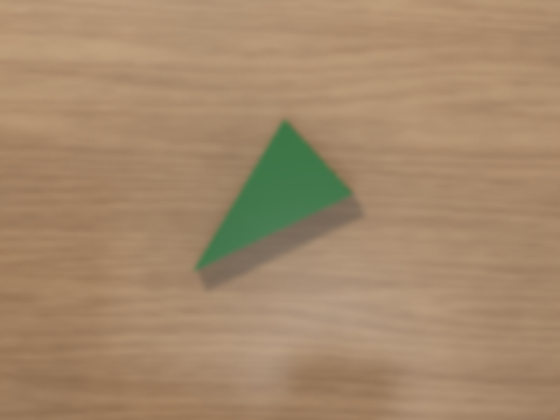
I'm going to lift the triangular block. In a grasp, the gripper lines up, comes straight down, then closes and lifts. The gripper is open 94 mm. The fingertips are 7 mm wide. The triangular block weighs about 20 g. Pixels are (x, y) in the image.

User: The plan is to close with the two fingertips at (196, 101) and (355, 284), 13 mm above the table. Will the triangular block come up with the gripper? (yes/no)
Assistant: yes
